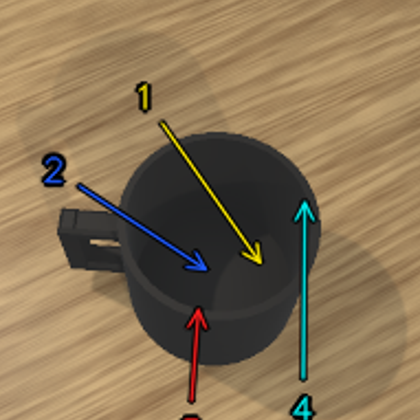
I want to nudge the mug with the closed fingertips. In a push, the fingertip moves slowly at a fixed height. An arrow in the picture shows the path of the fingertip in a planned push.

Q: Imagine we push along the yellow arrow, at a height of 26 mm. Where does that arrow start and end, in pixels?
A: From [162, 123] to [259, 262]

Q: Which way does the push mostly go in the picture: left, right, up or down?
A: down

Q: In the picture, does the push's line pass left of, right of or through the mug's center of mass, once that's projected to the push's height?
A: Right of it

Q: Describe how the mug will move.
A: It slides, and turns clockwise by about 45° (seen from above).
